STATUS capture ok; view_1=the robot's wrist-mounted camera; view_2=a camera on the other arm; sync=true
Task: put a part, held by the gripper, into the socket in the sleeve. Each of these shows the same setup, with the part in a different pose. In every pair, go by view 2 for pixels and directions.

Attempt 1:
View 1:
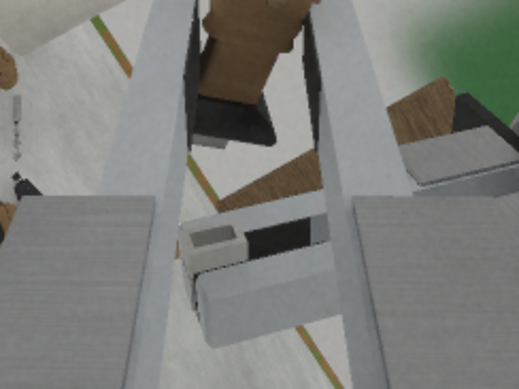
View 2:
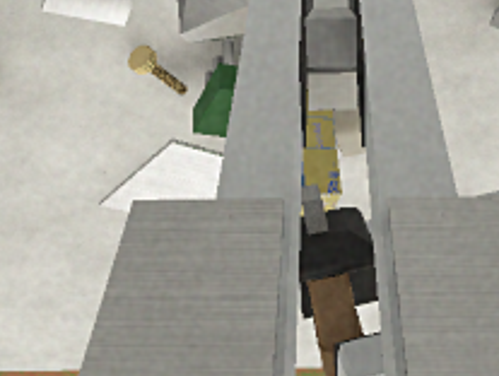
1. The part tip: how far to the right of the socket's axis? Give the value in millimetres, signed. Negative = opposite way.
-6.3
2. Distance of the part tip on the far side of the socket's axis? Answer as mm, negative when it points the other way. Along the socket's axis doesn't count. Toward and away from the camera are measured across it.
0.1
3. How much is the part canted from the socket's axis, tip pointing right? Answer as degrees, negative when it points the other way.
-9
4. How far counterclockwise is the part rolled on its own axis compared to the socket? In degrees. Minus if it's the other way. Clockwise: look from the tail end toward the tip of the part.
-7
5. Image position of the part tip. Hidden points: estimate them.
(309, 192)

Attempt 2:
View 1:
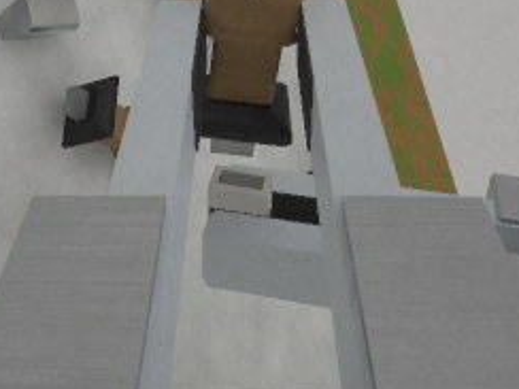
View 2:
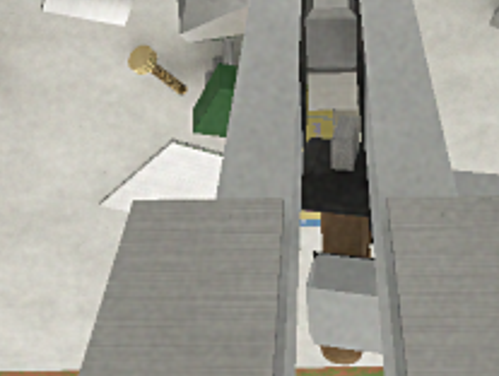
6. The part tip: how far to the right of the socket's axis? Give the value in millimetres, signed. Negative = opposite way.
2.9
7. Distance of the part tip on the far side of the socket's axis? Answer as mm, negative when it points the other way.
2.8
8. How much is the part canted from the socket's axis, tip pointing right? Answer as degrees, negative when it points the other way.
1
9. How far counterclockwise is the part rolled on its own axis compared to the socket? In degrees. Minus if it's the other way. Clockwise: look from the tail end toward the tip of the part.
11
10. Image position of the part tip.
(345, 127)

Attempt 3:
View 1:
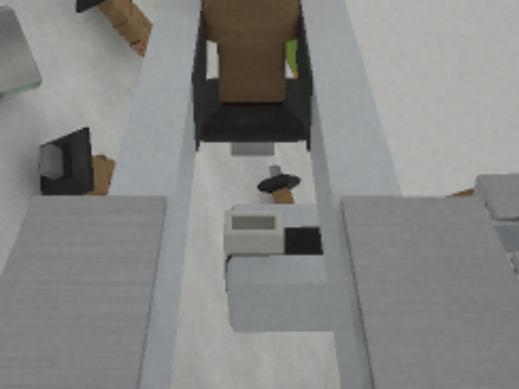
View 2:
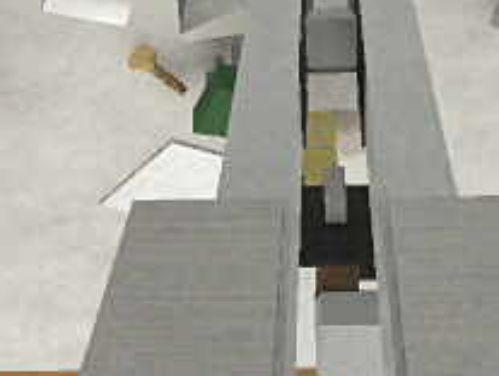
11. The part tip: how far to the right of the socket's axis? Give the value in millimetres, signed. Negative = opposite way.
0.0
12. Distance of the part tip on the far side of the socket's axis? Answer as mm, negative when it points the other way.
0.0
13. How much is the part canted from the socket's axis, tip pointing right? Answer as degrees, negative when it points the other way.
0
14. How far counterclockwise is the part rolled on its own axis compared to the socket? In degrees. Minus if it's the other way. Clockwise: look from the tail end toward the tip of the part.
0
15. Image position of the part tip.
(334, 180)
